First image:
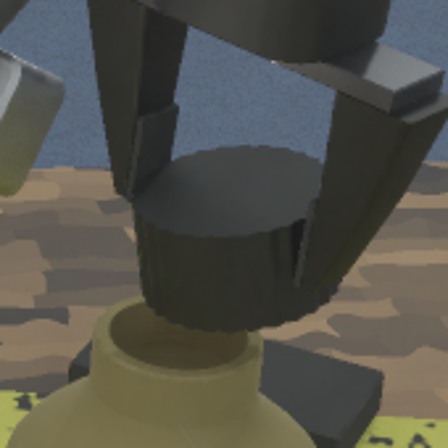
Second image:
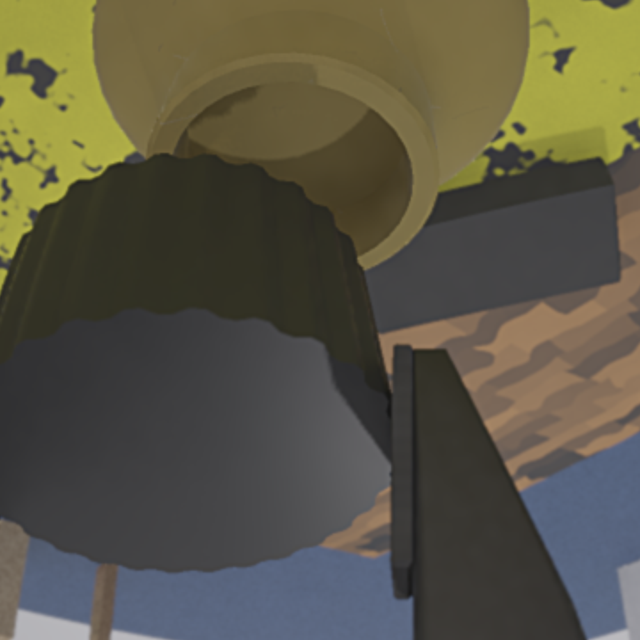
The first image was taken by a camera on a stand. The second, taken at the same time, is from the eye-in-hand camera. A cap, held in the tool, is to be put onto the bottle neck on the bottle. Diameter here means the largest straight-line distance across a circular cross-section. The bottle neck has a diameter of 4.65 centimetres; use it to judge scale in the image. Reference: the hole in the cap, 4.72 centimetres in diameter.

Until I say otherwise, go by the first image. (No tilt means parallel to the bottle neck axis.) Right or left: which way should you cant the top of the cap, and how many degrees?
Right, 10 degrees
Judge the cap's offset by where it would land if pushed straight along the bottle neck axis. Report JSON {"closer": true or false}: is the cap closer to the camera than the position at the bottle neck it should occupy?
{"closer": true}
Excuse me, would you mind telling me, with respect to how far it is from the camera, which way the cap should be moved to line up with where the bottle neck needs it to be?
Farther from the camera
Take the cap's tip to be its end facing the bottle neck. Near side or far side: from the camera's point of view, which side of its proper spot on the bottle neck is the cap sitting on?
Near side
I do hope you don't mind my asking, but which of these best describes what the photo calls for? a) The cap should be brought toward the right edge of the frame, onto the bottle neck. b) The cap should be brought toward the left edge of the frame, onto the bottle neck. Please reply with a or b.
b
